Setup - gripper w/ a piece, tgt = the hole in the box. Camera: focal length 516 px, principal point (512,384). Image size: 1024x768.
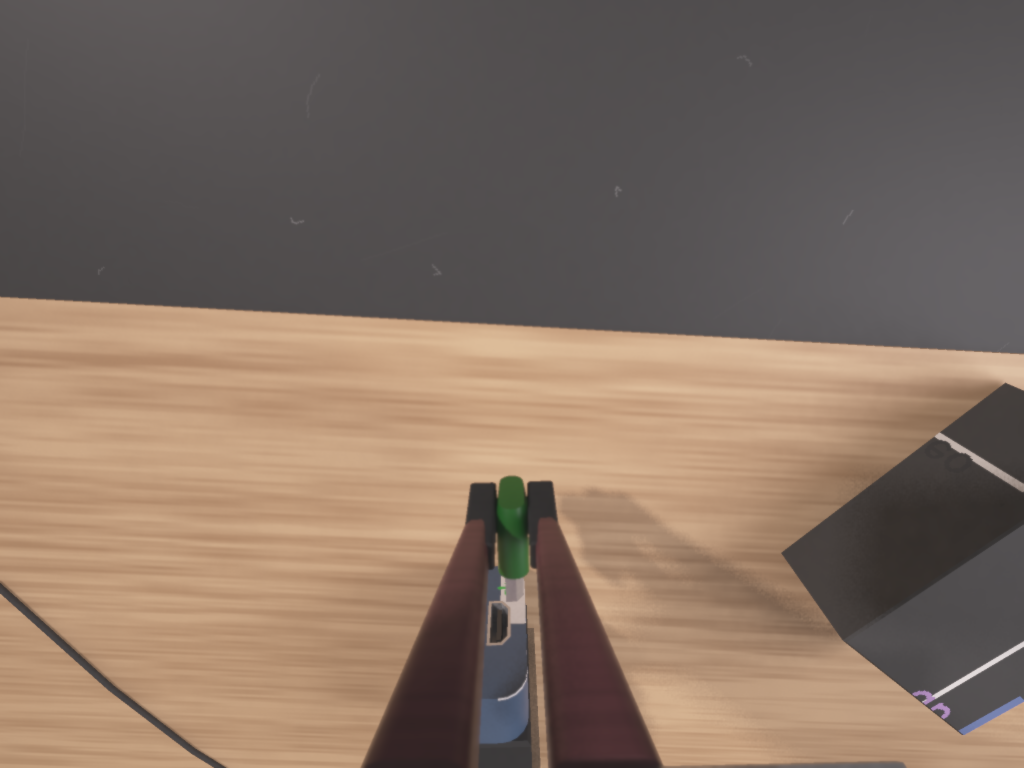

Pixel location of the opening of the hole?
(499,622)

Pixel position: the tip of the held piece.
(514,581)

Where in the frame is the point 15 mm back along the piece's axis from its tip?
(513,536)

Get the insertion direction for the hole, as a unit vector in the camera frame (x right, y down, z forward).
[0.04, 0.92, 0.38]

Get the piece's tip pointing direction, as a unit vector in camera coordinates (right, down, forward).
[0.03, 0.92, 0.39]

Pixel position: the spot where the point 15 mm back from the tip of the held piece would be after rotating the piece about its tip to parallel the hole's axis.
(513,536)

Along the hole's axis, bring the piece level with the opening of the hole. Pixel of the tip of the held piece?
(517,647)

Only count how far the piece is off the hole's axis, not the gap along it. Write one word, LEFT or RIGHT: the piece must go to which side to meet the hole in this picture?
LEFT

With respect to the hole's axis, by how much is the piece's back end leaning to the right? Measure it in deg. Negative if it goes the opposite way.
0.1

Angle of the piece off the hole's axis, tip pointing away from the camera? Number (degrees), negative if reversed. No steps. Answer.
0.5

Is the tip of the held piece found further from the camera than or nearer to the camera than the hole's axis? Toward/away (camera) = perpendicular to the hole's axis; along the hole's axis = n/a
Nearer

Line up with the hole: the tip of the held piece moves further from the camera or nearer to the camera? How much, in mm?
9 mm further

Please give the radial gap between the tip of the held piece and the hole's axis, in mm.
11
